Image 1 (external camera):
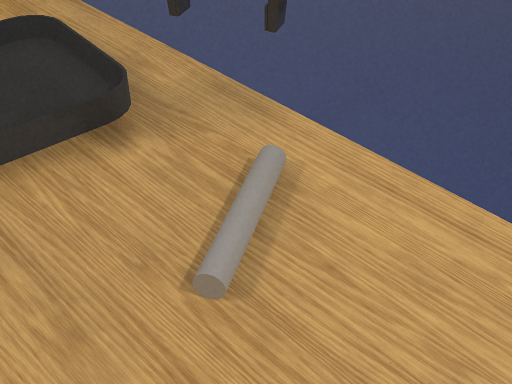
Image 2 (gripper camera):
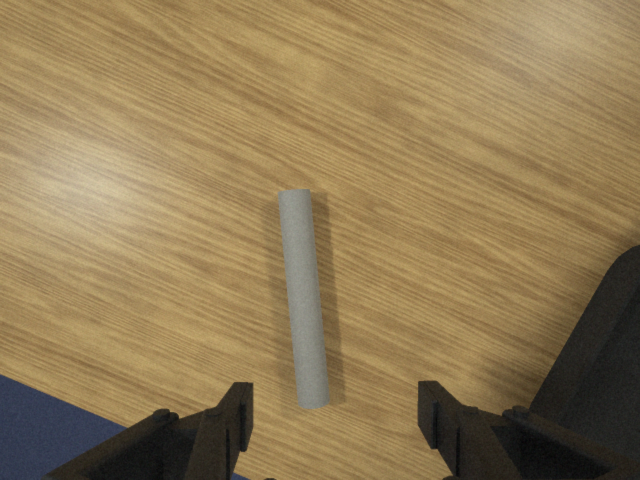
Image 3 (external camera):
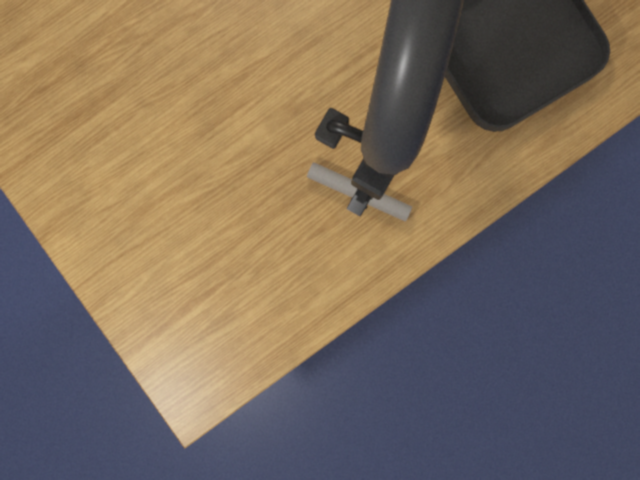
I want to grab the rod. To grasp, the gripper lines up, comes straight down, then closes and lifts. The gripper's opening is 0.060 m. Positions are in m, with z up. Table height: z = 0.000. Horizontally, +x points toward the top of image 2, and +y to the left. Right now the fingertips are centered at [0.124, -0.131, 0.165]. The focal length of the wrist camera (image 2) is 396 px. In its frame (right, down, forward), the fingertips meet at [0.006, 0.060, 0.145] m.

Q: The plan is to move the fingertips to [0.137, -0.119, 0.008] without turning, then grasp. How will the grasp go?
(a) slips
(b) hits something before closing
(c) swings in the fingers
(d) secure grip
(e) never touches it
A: d

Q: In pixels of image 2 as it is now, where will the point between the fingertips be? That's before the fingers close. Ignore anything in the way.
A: [306, 294]

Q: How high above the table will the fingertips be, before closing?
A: 0.008 m
